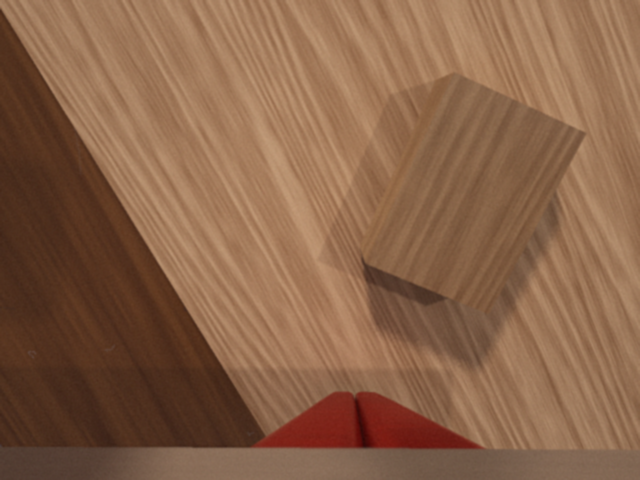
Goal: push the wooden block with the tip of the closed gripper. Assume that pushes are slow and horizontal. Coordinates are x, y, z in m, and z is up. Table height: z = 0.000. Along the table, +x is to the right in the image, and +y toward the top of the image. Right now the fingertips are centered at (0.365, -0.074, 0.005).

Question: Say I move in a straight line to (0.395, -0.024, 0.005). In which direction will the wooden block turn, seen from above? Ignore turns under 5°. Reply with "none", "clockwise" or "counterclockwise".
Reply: counterclockwise

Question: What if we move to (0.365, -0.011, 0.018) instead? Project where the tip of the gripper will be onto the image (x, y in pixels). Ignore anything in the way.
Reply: (362, 195)
